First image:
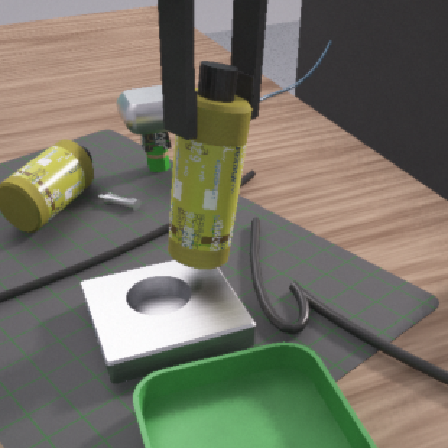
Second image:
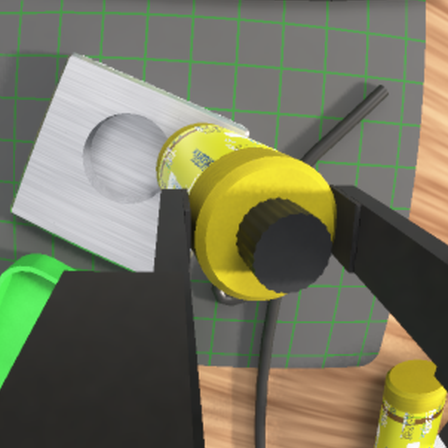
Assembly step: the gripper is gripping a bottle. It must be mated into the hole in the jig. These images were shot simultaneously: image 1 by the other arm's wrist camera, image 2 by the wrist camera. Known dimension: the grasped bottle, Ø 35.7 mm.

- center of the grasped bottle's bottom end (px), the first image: (197, 256)
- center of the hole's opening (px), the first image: (158, 294)
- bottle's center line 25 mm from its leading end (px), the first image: (202, 212)
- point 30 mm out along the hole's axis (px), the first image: (150, 246)
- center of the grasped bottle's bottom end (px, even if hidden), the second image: (200, 167)
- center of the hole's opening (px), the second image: (126, 159)
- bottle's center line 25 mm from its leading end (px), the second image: (216, 182)
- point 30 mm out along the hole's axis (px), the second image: (113, 171)
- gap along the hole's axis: 11 mm
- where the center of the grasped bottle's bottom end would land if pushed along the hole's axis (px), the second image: (200, 163)
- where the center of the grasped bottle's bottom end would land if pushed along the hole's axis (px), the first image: (199, 273)

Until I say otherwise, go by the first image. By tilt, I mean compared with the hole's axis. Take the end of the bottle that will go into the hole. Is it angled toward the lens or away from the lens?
Toward the lens

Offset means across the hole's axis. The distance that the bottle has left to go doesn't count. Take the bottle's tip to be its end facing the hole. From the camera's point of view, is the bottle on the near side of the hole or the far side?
The far side.

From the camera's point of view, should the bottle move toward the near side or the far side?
Toward the near side.

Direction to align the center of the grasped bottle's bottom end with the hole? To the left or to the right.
left

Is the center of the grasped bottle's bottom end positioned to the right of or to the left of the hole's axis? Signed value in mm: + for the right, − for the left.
+25

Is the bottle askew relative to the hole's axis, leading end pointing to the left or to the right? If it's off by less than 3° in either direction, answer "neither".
left

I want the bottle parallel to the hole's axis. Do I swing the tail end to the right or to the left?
left

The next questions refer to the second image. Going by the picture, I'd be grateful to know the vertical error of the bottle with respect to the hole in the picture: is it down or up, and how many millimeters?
Down, 1 mm

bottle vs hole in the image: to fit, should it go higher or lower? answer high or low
high
